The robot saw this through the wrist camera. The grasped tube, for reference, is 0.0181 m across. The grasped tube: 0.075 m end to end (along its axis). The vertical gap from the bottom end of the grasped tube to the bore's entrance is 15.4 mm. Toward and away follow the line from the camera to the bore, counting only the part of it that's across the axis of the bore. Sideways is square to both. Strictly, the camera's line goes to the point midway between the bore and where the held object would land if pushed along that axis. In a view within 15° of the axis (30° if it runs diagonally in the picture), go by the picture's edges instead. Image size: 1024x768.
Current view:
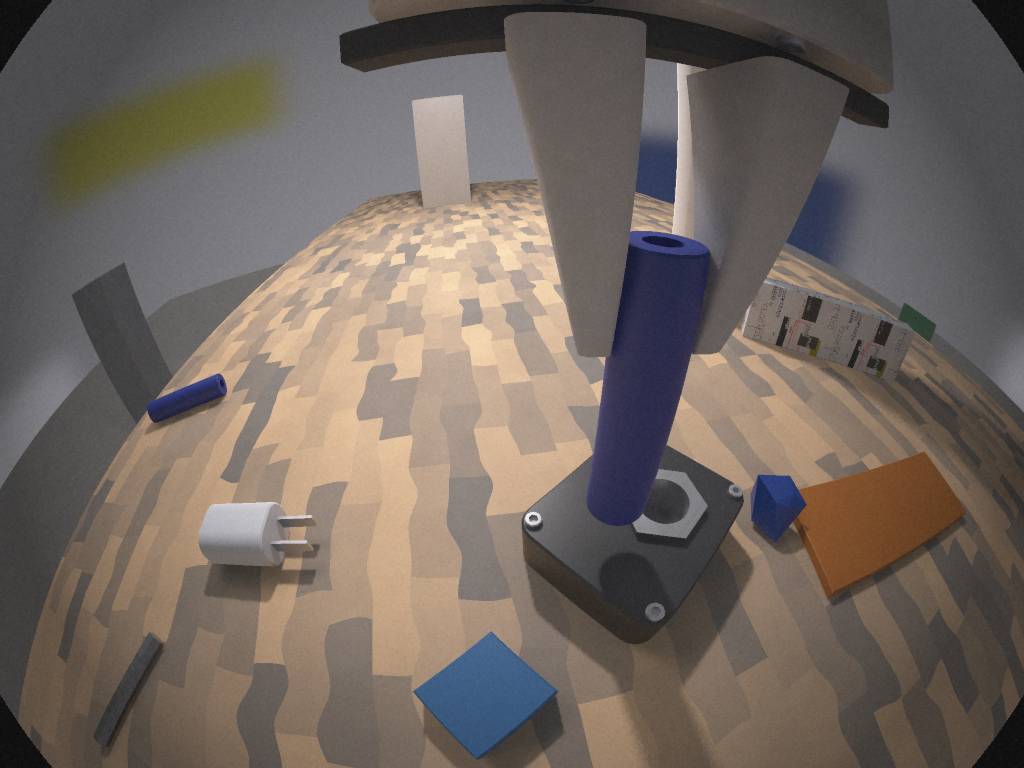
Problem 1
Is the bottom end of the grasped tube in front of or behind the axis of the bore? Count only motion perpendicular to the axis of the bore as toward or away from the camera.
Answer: in front
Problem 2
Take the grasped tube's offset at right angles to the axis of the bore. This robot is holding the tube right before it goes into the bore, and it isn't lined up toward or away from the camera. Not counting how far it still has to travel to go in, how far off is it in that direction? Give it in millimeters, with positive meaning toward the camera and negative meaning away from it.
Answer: +18.2 mm
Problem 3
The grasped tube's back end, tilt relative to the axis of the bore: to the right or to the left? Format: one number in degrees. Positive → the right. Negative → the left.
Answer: 0
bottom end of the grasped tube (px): (616, 500)
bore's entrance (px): (663, 500)
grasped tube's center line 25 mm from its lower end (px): (630, 442)
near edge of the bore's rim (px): (656, 522)
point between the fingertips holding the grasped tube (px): (650, 350)
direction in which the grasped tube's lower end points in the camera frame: [0.05, 0.81, 0.59]
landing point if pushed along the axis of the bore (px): (608, 527)
